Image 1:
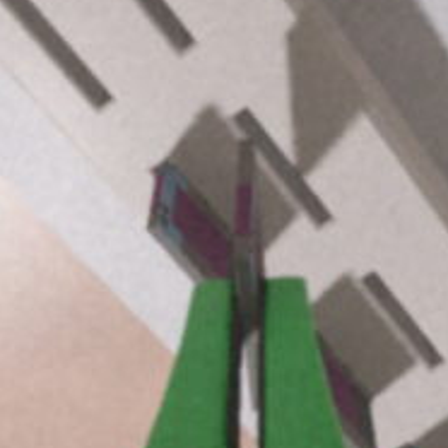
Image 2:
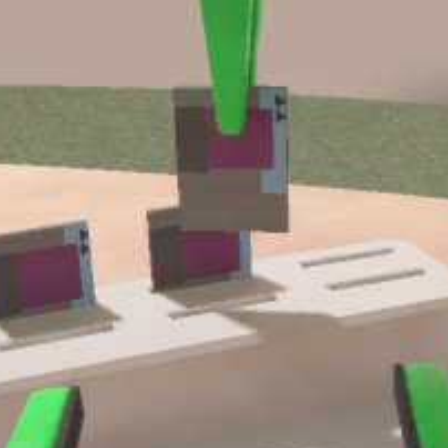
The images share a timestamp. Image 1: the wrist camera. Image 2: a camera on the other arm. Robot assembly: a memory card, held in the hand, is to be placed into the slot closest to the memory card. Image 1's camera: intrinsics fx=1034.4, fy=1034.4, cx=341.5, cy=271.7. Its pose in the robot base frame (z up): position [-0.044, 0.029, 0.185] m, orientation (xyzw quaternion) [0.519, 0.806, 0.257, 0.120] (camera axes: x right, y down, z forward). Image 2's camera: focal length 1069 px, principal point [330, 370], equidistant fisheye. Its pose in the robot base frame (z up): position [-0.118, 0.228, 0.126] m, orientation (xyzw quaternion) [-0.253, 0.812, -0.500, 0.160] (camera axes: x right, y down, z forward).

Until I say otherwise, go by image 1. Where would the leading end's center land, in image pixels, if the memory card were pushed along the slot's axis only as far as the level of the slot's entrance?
[253, 162]

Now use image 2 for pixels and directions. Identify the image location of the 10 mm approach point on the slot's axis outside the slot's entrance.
[222, 263]

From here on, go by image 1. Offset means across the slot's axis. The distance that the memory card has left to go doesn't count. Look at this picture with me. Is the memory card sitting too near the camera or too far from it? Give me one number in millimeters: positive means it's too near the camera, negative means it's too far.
+1.6 mm

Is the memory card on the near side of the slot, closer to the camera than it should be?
Yes

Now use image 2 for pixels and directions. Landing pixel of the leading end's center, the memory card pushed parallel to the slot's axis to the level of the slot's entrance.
[237, 297]

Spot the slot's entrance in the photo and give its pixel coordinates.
[224, 306]

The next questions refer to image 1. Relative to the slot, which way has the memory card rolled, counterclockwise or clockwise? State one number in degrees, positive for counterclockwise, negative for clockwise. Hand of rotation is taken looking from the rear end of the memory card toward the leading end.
-31.1

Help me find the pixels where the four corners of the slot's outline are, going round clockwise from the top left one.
[231, 117], [247, 107], [334, 219], [319, 229]

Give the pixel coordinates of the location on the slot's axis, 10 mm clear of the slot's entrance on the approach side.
[286, 199]

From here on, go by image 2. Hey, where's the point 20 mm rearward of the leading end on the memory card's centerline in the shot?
[231, 141]

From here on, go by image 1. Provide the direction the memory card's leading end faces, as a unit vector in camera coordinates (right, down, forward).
[-0.06, -0.54, 0.84]

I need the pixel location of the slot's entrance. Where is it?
[284, 170]

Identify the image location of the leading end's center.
[253, 210]

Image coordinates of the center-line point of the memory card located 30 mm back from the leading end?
[251, 328]

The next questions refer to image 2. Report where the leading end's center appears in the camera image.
[234, 230]

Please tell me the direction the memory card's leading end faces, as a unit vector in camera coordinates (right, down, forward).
[0.00, 0.90, 0.44]
